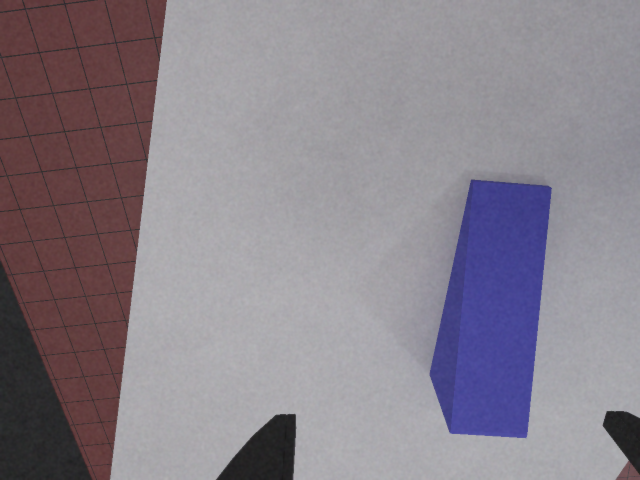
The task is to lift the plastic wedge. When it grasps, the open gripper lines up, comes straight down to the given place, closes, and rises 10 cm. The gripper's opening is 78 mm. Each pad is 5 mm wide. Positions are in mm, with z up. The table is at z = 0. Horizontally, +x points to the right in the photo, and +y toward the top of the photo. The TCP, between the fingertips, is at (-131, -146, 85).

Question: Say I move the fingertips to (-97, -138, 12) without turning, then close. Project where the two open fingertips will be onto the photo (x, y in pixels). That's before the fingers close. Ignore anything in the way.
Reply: (389, 267) and (587, 265)

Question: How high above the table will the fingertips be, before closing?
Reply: 12 mm

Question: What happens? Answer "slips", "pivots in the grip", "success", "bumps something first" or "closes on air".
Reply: success
